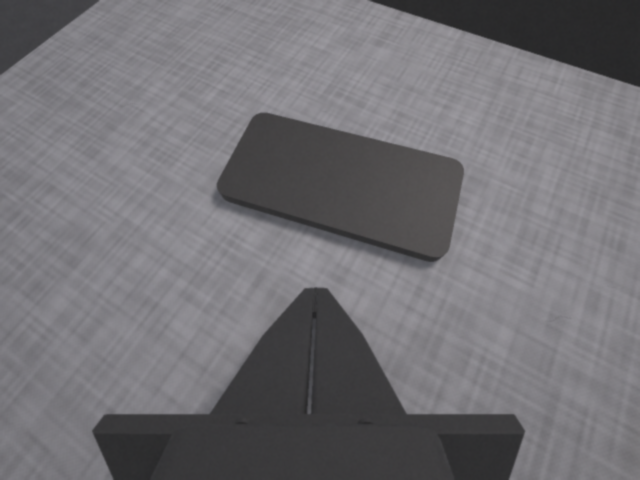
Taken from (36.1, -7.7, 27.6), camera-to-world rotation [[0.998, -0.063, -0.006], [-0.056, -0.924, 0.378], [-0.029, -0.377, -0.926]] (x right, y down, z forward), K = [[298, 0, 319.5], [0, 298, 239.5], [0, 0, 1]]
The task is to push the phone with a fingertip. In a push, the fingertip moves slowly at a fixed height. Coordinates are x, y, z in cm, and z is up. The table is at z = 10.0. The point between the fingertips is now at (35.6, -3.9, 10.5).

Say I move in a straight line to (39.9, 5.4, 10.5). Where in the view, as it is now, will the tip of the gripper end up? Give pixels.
(371, 155)

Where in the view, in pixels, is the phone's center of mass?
(339, 180)

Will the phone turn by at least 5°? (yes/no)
yes

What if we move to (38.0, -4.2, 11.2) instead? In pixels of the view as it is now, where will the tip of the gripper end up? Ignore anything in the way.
(359, 291)

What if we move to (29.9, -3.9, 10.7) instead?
(216, 297)
